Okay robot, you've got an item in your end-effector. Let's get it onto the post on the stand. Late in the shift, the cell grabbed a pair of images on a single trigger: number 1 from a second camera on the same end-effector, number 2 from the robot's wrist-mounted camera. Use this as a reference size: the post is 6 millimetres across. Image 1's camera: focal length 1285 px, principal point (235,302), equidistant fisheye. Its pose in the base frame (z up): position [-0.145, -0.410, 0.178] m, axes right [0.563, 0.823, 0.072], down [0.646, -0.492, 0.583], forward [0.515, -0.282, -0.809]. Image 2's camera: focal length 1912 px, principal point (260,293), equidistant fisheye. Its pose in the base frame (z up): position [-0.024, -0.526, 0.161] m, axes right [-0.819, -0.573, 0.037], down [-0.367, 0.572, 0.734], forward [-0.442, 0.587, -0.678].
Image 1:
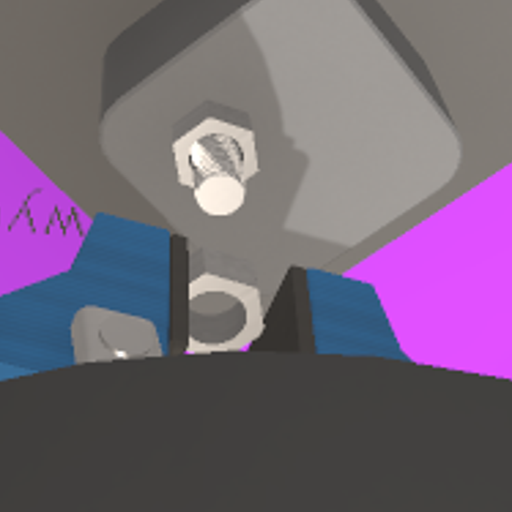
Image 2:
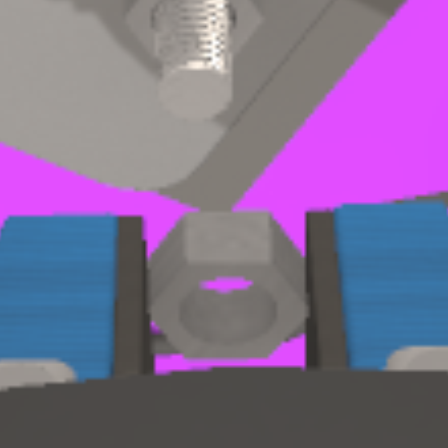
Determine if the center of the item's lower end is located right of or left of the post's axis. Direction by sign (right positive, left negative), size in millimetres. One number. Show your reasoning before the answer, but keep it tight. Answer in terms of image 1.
Leading end at (210,288), post at (220,195)
Gap along the axis ≈ 18.2 mm
Pushed straight on, it lands at (201,197)
Its miss has a component of 18.8 px left
Scale that way ≈ 8.74 px/mm
Offset = 18.8 / 8.74 = 2.2 mm
Final answer: -2.2
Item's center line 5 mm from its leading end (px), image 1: (213,317)
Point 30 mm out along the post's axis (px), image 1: (240,356)
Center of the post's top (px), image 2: (194,93)
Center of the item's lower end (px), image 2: (226,257)
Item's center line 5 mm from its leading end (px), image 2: (228,311)
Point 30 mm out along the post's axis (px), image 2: (201,399)
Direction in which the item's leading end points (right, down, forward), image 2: [-0.04, -0.73, 0.68]
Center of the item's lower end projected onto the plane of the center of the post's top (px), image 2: (220,83)

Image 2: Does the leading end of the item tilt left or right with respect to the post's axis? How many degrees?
0°

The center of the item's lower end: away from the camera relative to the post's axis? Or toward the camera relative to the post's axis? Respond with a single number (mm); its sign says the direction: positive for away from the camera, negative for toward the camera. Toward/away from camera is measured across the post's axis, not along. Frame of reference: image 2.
-1.0
